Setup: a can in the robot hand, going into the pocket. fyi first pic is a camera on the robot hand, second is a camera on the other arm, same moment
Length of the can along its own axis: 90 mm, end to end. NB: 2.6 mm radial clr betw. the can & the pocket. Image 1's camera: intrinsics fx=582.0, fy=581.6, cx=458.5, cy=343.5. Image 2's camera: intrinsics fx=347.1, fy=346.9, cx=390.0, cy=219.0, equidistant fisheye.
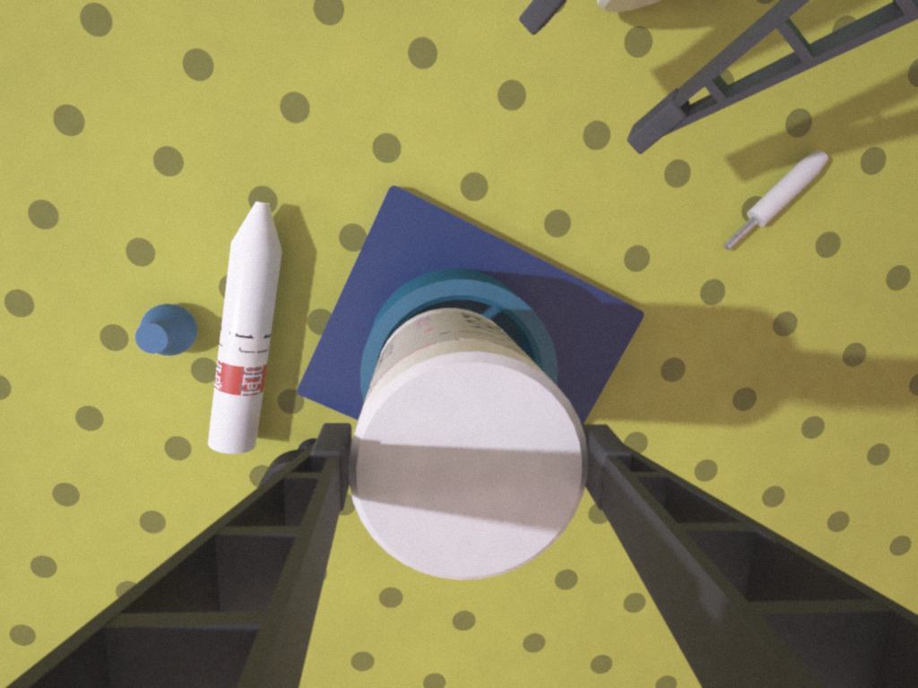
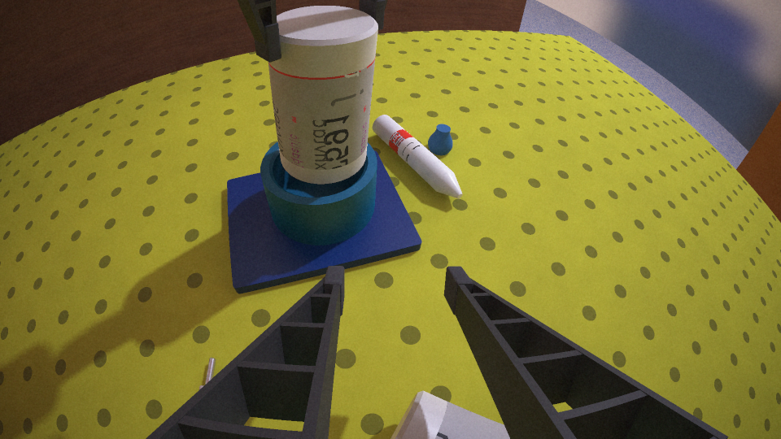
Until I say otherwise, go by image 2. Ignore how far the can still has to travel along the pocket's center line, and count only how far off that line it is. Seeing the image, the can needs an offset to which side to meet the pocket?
The left
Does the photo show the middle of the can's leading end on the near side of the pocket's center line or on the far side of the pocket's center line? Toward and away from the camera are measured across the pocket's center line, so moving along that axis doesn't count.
Far side
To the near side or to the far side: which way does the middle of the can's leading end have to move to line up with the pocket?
Near side
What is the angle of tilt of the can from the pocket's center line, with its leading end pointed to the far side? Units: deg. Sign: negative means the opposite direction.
+3
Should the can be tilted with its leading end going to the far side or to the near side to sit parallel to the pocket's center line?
Near side
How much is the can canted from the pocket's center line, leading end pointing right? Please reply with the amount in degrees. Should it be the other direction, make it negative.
-2
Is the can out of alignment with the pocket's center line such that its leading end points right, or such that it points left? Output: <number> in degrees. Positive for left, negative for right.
+2
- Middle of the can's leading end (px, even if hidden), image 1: (449, 380)
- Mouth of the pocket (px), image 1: (460, 378)
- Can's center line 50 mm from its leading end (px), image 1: (458, 420)
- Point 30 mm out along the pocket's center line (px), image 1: (466, 404)
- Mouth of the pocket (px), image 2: (318, 161)
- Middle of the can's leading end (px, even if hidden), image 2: (323, 155)
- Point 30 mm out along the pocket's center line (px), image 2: (314, 122)
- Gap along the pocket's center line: 3 mm
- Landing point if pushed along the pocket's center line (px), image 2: (323, 158)
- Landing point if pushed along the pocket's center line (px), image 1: (448, 377)
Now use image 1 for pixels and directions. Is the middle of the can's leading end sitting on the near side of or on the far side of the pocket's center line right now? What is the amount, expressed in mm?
Near side, 1 mm
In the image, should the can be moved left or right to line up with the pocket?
Right
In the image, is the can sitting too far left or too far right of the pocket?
Left
